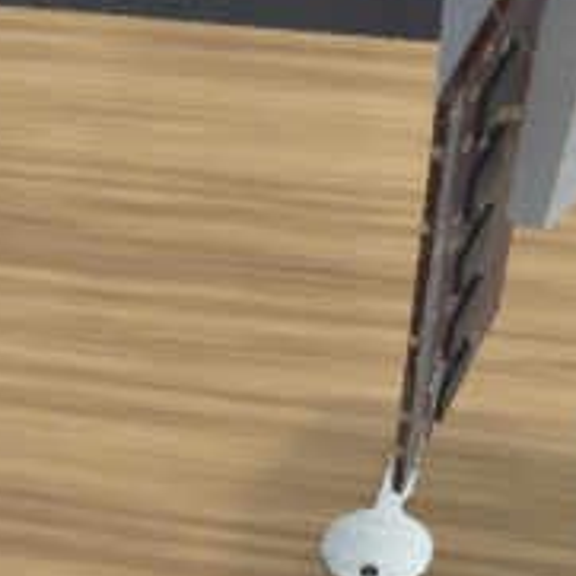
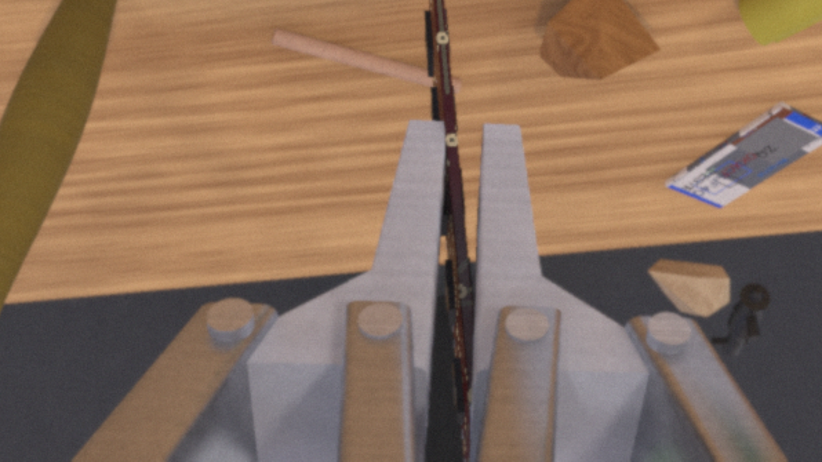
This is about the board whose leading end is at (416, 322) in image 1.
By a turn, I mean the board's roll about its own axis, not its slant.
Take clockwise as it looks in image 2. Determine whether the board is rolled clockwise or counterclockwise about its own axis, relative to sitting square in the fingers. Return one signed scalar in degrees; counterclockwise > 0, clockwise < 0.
+8
